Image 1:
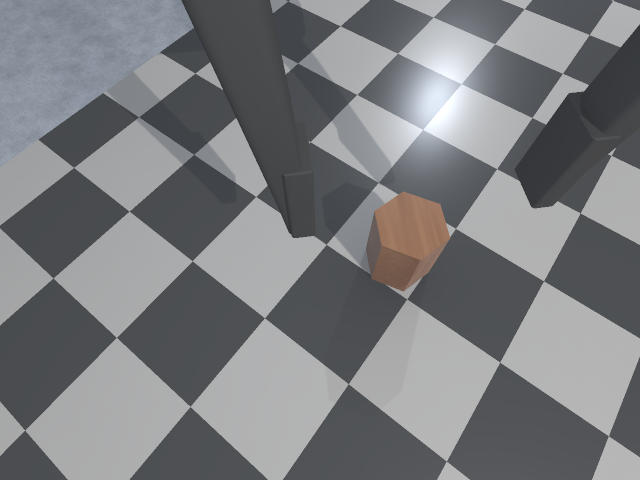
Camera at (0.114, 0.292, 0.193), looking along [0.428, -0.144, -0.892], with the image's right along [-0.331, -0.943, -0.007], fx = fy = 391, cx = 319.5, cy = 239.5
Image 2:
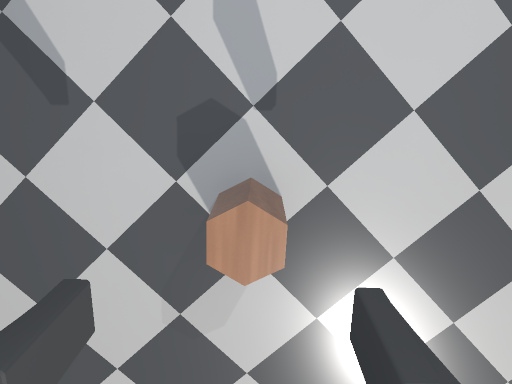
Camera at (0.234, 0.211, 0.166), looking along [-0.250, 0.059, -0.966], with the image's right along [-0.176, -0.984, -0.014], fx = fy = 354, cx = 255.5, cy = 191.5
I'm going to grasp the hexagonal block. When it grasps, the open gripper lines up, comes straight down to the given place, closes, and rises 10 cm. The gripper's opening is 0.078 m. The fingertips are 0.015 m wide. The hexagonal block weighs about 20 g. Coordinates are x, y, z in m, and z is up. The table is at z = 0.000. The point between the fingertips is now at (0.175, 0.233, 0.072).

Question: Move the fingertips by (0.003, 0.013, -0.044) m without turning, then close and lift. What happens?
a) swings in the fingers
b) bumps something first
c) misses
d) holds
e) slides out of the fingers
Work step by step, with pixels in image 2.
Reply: Open fingertips: (108, 246) and (293, 251)
Their height above the table: 0.028 m
Way in: clear.
The fingers overlap it by 0.012 m from their tips.
Width at the pads: 0.029 m
Once gripped, the pads press on it head-on.
Weight: about 20 g
Center of mass: (248, 226), 0.008 m horizontally from the middle of where it's gripped
The pads can hold that.
Answer: d

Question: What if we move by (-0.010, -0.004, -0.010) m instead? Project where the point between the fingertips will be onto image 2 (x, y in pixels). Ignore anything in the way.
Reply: (242, 316)

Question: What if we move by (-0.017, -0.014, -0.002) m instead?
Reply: (275, 346)

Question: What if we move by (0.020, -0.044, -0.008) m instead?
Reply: (352, 217)

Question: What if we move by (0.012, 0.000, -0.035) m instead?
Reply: (225, 232)
